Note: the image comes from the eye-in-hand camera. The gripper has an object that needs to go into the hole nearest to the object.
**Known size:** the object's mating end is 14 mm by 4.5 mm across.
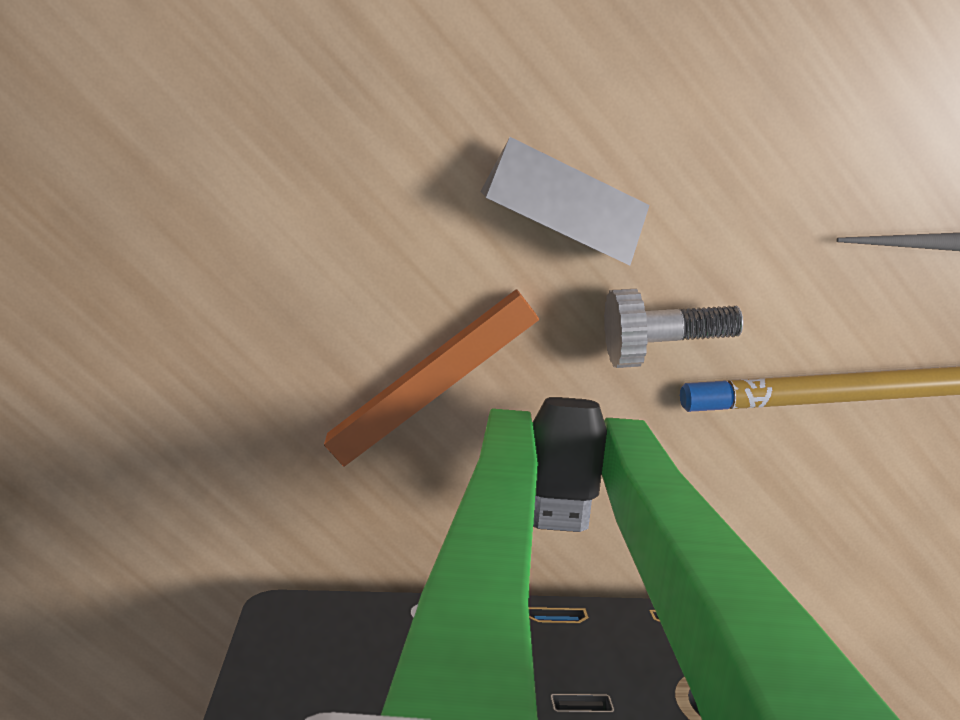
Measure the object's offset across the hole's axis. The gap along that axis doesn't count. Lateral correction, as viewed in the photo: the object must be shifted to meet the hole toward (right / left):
Right
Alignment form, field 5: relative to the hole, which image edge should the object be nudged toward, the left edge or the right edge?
Right edge
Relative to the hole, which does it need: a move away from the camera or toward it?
away
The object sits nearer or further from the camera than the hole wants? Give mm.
Nearer, 9.5 mm.
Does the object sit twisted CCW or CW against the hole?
It sits twisted 5° CW.
